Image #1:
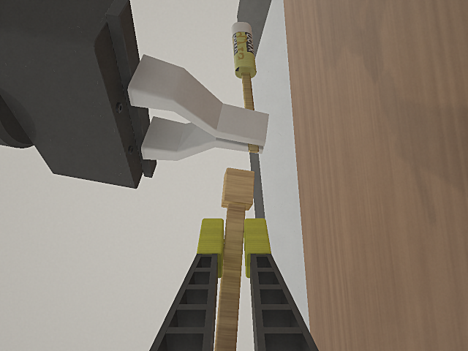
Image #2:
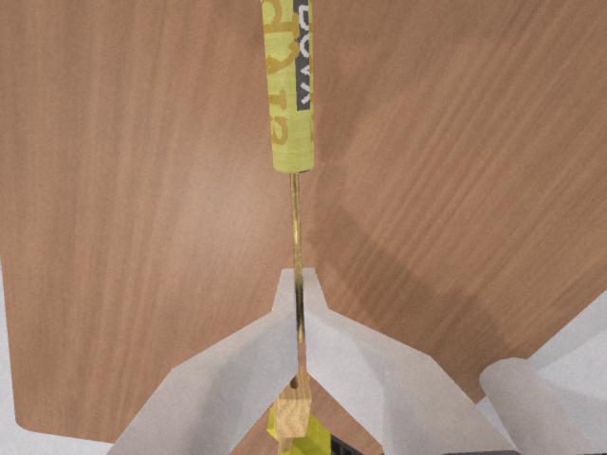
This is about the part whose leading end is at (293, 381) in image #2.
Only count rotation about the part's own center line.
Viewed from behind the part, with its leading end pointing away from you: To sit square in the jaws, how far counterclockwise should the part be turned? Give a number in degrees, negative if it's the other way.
10
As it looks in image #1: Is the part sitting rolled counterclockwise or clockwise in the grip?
Clockwise
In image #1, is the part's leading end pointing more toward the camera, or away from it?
Away
